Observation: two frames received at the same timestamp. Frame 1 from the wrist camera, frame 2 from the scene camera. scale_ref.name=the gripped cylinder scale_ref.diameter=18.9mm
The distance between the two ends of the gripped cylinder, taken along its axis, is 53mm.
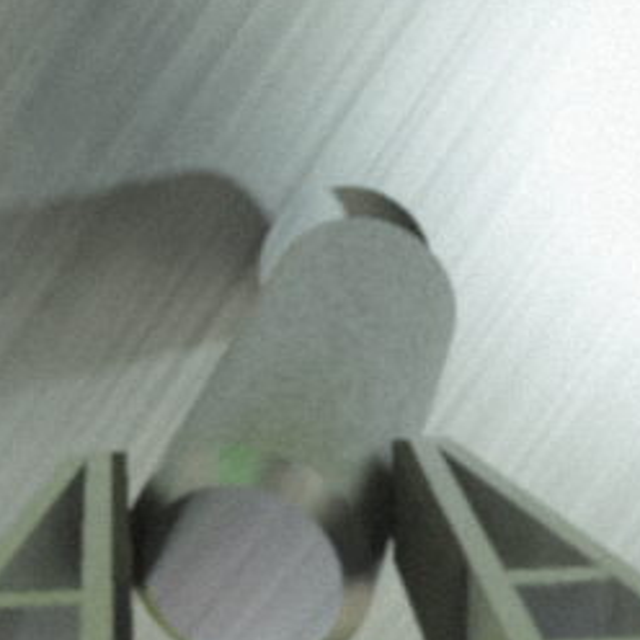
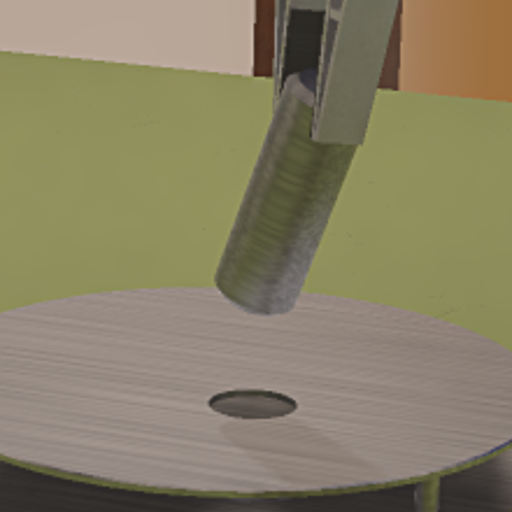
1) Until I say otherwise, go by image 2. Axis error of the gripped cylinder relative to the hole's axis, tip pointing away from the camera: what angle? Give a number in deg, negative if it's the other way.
14

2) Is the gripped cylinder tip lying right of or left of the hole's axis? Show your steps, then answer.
Tip at x=252, y=296, hole at x=252, y=404
Gap along the axis ≈ 25.3 mm
Pushed straight in, it lands at x=249, y=406
Its miss has a component of 3.4 px left
Scale that way ≈ 4.51 px/mm
Offset = 3.4 / 4.51 = 0.8 mm
Answer: Left

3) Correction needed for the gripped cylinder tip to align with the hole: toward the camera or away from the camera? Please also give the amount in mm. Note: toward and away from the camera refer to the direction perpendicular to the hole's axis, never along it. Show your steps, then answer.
Tip at x=252, y=296, hole at x=252, y=404
Gap along the axis ≈ 25.3 mm
Pushed straight in, it lands at x=249, y=406
Its miss has a component of 2.7 px toward the camera
Scale that way ≈ 1.5 px/mm
Offset = 2.7 / 1.5 = 1.8 mm
Answer: Away, 1.8 mm

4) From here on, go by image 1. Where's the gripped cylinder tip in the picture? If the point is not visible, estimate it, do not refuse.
x=364, y=300

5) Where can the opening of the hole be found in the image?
x=346, y=272

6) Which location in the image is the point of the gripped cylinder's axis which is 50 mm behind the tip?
x=250, y=554

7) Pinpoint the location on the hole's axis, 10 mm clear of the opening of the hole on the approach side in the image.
x=358, y=287

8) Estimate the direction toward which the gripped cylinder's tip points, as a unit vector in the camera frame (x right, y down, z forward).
[0.27, -0.32, 0.91]

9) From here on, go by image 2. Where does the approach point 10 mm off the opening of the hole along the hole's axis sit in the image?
x=253, y=361

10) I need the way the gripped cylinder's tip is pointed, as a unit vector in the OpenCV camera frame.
[-0.29, 0.85, 0.44]

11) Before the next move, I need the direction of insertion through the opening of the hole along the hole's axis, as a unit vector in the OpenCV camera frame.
[-0.02, 0.98, 0.22]

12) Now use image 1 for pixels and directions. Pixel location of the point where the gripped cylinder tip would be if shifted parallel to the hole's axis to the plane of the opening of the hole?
x=333, y=262

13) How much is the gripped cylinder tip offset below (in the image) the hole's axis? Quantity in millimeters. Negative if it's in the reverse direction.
-1.2

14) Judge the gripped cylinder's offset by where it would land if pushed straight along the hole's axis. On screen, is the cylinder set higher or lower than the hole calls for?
higher
